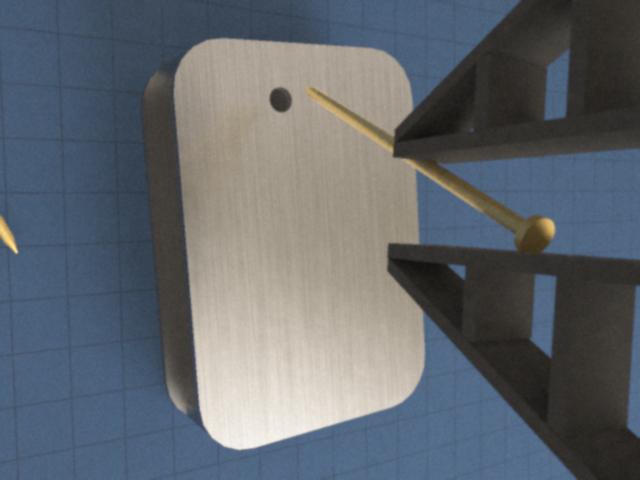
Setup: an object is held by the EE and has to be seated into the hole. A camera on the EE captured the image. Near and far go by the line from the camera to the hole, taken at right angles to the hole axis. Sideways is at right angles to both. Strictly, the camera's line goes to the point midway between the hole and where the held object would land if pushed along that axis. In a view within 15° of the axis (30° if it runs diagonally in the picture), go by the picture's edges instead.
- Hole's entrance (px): (280, 99)
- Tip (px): (305, 88)
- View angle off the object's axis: 29°
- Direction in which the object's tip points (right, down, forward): [-0.43, -0.46, 0.78]
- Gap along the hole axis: 11 mm
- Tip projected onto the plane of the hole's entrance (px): (276, 97)
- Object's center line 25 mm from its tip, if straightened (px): (398, 57)
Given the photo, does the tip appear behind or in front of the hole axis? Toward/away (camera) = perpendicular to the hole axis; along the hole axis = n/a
In front
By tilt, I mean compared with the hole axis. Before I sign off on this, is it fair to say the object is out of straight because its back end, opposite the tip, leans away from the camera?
No
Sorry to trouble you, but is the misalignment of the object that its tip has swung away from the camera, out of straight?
Yes
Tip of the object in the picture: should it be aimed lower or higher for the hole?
lower
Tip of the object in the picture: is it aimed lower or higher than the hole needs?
higher
